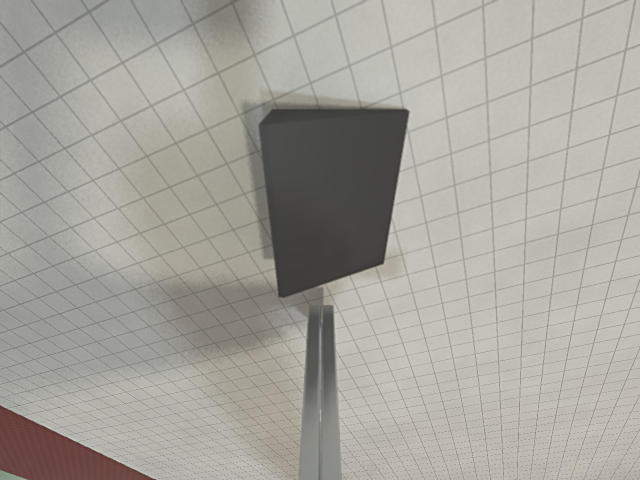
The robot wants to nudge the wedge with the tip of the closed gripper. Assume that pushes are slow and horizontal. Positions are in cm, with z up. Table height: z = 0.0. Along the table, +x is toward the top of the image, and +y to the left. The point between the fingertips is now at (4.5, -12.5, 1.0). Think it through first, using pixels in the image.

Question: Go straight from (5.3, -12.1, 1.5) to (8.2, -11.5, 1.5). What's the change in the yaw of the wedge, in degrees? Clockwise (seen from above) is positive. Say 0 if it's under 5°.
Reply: Center of mass: (322, 206)
Path: (311, 319) to (291, 261)
Looking along the push, its line passes 1.4 cm left of the center of mass.
Pushing on the left turns it clockwise.
Answer: 14
